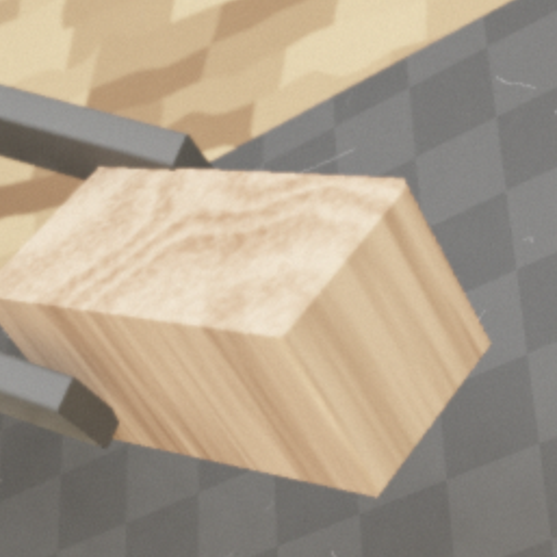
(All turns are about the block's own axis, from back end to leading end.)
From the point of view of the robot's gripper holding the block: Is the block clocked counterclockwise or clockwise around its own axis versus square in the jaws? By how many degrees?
counterclockwise, 19°

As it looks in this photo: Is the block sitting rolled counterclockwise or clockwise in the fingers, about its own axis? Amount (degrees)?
clockwise, 19°

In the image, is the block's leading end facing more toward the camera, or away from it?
toward

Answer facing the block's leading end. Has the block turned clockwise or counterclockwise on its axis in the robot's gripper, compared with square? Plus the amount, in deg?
clockwise, 19°

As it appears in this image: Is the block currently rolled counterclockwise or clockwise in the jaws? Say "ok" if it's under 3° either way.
clockwise
